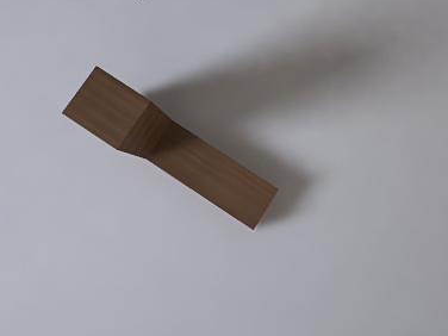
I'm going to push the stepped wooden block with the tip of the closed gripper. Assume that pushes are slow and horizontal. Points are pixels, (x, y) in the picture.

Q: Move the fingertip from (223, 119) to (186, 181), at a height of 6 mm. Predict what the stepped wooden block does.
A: It slides, and turns clockwise by about 40° (seen from above).
